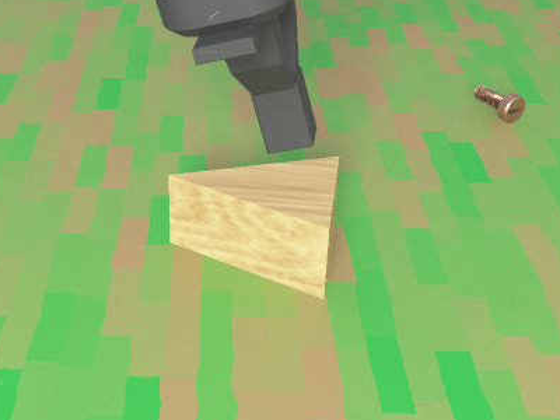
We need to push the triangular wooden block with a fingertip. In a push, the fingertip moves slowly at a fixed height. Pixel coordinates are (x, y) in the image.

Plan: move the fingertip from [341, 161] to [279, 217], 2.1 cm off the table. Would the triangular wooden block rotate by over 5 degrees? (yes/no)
yes
